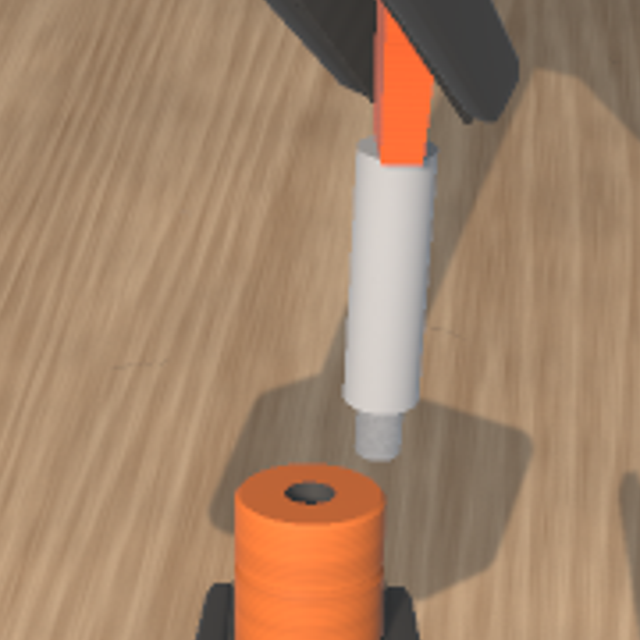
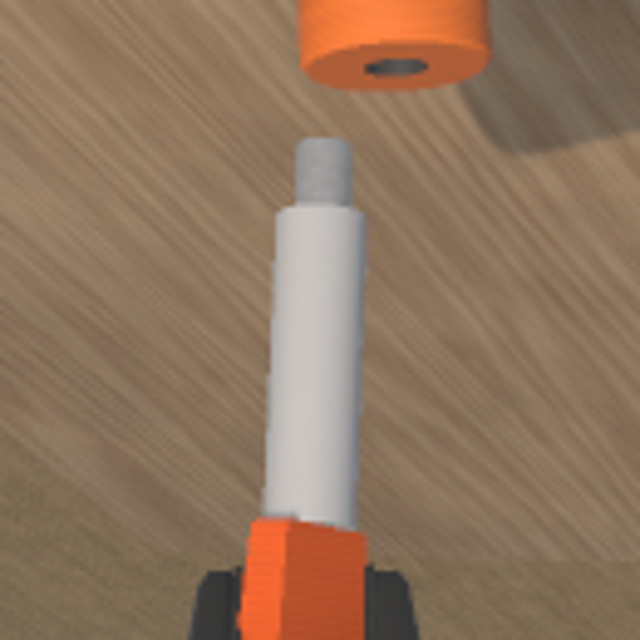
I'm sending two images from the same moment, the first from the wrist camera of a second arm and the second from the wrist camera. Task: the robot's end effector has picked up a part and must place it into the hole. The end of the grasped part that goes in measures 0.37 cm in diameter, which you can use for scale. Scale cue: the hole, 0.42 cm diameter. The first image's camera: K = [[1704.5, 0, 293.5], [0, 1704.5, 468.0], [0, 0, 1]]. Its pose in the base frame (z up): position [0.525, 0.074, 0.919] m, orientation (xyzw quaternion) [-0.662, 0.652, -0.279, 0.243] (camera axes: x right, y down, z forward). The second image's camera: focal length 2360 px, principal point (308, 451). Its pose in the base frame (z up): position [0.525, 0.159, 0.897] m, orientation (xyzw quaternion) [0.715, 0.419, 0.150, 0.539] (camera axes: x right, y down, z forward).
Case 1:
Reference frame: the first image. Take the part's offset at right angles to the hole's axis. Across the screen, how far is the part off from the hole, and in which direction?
5.3 mm to the right
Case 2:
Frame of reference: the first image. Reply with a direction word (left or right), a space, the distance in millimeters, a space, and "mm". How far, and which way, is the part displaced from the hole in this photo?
right 5.3 mm
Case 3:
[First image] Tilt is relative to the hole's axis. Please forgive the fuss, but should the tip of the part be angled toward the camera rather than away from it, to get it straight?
Yes
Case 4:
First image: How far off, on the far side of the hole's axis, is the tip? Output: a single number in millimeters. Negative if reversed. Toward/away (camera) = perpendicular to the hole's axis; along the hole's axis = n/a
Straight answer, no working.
-0.8
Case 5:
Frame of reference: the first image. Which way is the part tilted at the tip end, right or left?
Left
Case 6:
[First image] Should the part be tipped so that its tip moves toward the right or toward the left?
Its tip should move toward the right.
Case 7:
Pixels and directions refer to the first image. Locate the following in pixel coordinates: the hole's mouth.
(310, 493)
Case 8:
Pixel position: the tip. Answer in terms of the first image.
(377, 450)
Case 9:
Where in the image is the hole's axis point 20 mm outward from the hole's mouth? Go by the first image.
(314, 255)
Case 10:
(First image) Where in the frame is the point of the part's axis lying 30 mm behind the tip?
(402, 80)
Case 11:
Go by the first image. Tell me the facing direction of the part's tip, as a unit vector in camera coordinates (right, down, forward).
[-0.03, 0.87, 0.50]
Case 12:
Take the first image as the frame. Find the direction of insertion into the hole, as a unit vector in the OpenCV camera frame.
[-0.01, 0.91, 0.42]
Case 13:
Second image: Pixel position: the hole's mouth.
(396, 67)
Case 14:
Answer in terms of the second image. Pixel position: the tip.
(324, 145)
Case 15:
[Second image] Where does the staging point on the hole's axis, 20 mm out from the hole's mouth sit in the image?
(409, 376)
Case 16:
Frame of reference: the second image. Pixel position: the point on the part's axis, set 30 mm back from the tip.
(306, 605)
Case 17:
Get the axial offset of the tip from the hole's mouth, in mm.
4.3 mm
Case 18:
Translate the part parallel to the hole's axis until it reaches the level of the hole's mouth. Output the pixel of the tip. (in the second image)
(322, 81)
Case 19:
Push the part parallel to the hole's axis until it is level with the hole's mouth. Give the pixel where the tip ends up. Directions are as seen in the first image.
(375, 498)
